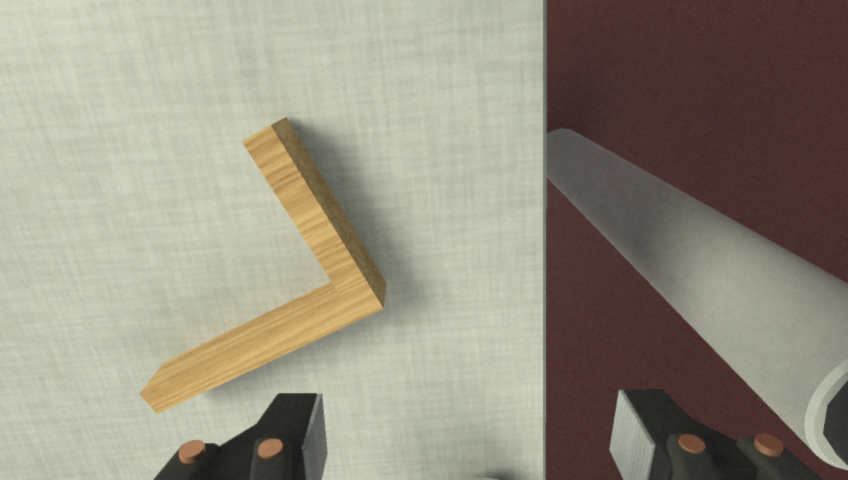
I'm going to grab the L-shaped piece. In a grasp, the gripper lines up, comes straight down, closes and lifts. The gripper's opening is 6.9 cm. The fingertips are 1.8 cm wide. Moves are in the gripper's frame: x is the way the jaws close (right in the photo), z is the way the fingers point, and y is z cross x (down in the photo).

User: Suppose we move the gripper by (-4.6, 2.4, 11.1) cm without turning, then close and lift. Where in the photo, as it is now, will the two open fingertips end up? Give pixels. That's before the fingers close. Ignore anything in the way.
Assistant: (269, 298) and (419, 296)

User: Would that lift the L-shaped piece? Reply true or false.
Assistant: false
